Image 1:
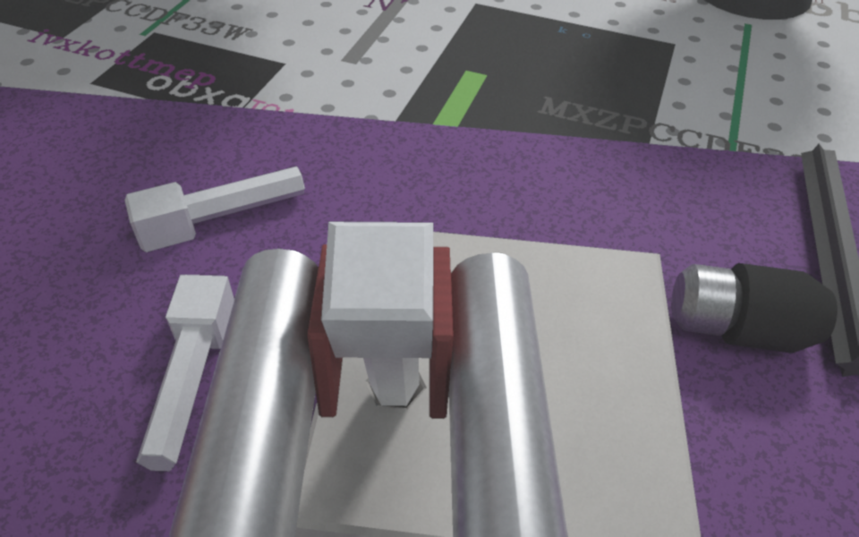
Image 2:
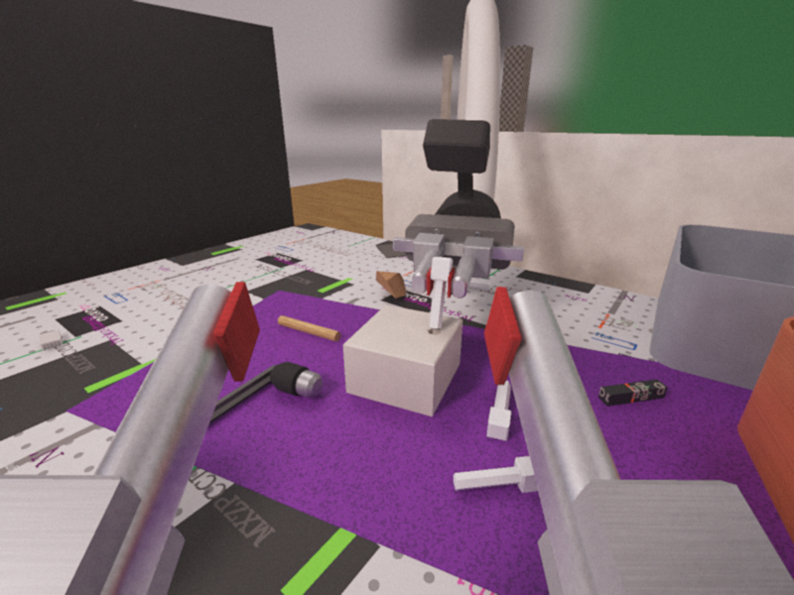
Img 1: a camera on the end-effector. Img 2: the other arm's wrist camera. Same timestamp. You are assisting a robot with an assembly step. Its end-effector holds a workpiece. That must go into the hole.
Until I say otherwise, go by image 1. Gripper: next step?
Swing the workpiece's rear end 17 degrees to the far side, pivoting on its tip. Turn it 7 degrees clockwise, as seen from its rear end. Move the workpiece 1.7 mm to the far side. Then push it straight in.
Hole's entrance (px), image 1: (396,384)
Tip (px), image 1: (394,384)
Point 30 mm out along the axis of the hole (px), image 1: (393,274)
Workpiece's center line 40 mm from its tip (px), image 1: (383,298)
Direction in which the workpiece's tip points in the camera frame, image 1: [-0.01, 0.42, 0.91]
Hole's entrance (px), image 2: (434,331)
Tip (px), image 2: (435,327)
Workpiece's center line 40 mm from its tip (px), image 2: (441,271)
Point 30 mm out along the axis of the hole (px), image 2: (435,292)
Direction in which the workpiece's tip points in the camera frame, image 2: [-0.10, 0.99, 0.14]
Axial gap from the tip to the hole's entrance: 2.5 mm
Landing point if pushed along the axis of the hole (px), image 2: (435,330)
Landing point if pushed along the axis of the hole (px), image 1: (394,392)

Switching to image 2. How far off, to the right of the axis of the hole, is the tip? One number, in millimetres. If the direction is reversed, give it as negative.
0.5

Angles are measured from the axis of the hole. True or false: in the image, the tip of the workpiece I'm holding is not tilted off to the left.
False

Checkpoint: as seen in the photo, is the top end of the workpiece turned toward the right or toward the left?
right
